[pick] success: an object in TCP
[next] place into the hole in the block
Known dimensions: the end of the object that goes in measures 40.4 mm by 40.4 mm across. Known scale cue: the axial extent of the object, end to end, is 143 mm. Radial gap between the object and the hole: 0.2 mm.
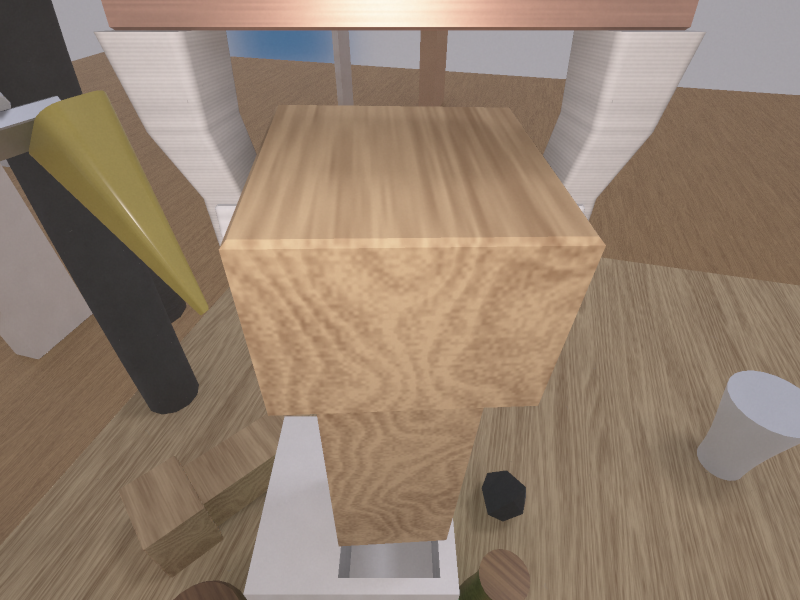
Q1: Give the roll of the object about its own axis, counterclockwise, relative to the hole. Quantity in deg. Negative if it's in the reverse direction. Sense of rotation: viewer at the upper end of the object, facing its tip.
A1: 3.8
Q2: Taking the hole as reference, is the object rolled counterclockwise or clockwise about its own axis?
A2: Counterclockwise
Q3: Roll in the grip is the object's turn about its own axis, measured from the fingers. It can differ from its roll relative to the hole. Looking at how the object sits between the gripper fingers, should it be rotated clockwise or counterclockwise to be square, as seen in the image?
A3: Clockwise
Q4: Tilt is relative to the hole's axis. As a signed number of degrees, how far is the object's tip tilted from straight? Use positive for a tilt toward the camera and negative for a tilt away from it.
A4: -1.6°
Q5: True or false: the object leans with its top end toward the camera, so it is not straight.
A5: True
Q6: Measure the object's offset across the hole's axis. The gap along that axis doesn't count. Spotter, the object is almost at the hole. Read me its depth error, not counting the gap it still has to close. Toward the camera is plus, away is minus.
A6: -5 mm
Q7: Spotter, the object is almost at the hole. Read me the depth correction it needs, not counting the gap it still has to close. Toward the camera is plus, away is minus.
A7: +5 mm
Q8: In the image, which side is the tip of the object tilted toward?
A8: Left
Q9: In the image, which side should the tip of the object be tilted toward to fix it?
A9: Right
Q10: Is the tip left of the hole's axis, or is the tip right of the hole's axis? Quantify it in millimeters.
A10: Right, 1 mm
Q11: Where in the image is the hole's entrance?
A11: (390, 524)
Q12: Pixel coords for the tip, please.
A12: (390, 491)
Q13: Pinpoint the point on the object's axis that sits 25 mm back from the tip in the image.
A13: (391, 461)
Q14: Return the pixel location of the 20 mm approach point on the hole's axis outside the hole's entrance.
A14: (389, 503)
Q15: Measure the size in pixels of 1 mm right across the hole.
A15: 2.3
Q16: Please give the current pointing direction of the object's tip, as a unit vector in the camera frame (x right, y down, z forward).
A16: [-0.03, 0.74, 0.67]
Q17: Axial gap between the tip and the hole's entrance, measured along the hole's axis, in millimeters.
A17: 22 mm
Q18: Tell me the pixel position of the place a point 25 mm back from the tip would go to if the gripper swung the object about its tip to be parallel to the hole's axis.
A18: (389, 459)
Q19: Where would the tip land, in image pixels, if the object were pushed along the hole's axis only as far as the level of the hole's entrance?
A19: (390, 514)
